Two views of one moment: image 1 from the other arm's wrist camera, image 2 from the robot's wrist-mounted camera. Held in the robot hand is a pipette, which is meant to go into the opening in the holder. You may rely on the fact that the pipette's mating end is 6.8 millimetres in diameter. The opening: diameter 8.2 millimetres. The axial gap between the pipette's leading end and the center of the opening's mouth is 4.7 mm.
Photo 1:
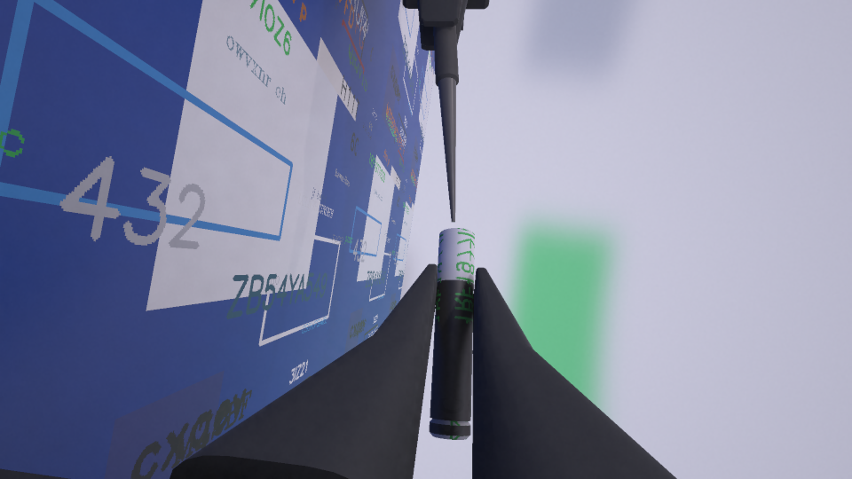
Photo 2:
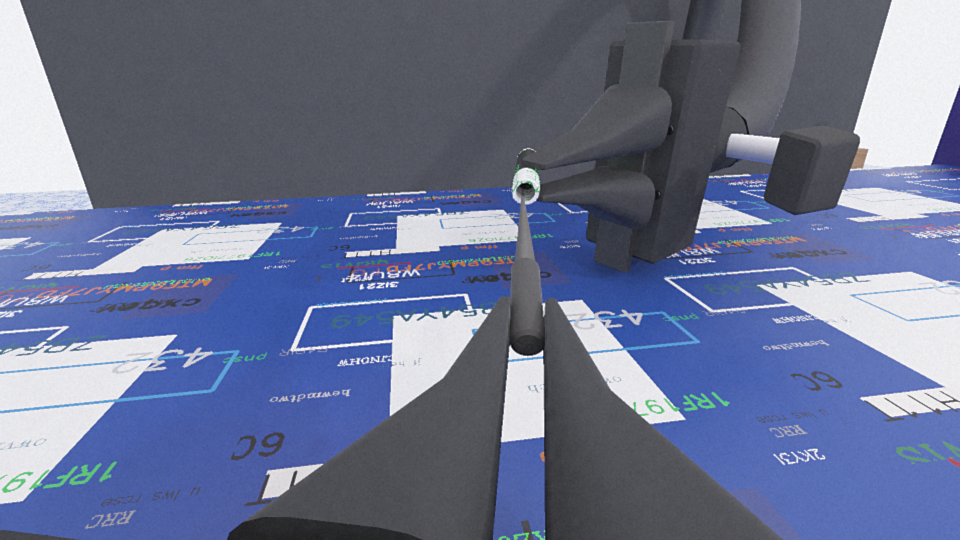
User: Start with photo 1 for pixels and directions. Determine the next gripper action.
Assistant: Swing the pipette's tail end 5° right and 3° away from the camera, pivoting on its tip. Move the pipette 0.001 m right and 0.001 m towards the camera. Then slide it straight in.
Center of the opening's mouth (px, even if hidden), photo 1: [457, 233]
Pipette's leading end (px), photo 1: [453, 221]
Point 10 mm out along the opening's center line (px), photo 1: [458, 206]
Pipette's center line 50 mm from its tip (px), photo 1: [447, 94]
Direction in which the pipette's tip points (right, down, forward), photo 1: [0.02, 0.96, -0.29]
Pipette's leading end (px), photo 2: [522, 198]
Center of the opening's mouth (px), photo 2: [525, 192]
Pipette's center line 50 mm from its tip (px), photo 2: [524, 260]
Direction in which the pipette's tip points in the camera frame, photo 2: [0.08, -0.54, 0.84]
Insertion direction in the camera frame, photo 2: [0.13, -0.47, 0.87]
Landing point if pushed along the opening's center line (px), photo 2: [523, 195]
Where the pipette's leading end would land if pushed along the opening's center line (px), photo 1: [452, 234]

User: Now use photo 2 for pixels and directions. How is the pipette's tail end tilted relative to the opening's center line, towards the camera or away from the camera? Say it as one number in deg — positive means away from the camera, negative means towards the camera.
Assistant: 4

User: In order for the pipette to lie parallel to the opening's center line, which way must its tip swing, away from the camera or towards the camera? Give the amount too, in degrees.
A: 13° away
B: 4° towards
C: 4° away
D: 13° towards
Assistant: C
